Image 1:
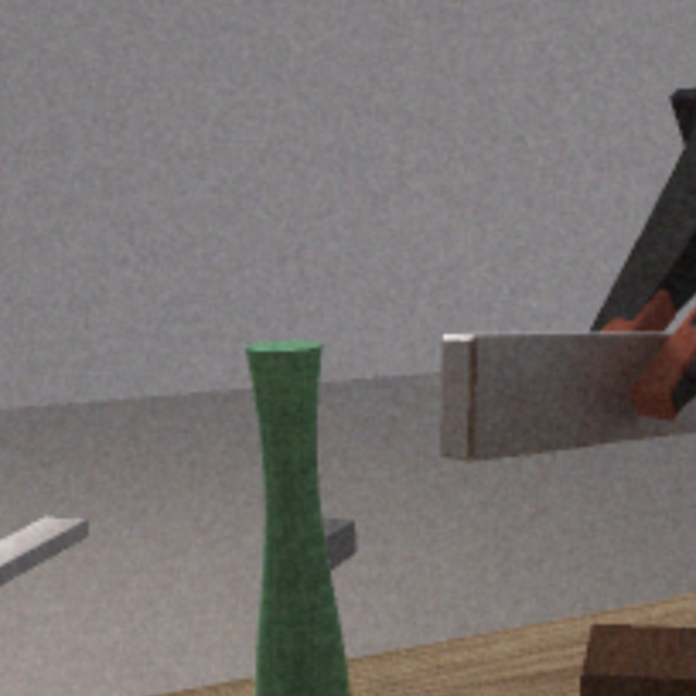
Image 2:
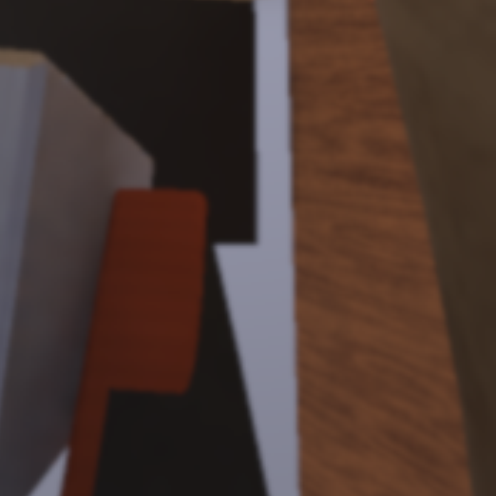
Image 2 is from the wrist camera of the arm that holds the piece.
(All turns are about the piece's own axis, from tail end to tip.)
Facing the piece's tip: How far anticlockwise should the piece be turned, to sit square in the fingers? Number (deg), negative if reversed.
-2
